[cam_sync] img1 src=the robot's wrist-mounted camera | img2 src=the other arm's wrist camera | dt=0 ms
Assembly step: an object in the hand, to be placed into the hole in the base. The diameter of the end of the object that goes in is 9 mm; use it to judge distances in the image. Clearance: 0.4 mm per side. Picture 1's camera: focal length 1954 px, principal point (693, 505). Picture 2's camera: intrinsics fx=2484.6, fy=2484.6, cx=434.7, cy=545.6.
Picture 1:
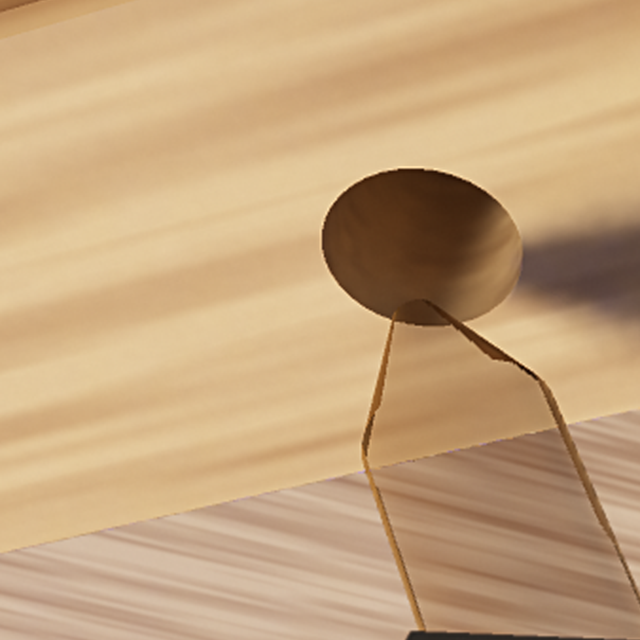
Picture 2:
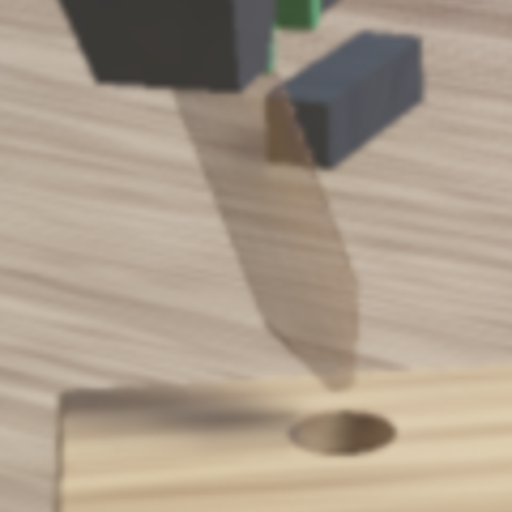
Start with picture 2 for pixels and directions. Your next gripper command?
Swing the object's tail end 19 degrees to the right and 7 degrees toward the viewer, pivoting on its tip. Shift the object 0.7 mm toward the viewer. Then slide it straight in.
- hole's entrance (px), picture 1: (422, 250)
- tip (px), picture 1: (415, 317)
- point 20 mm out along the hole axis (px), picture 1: (374, 554)
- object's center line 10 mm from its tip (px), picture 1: (472, 464)
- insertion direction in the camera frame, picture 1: [0.00, -0.72, 0.69]
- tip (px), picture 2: (343, 387)
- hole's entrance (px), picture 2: (343, 433)
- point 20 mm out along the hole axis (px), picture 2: (336, 221)
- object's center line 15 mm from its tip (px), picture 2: (283, 232)
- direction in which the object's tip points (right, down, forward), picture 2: [0.34, 0.88, 0.34]
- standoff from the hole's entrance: 4.1 mm
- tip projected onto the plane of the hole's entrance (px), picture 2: (345, 429)
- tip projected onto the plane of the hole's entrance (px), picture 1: (423, 262)

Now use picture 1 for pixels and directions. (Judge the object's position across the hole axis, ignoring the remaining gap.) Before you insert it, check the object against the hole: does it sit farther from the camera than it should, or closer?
Farther

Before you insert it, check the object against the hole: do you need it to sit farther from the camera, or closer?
Closer
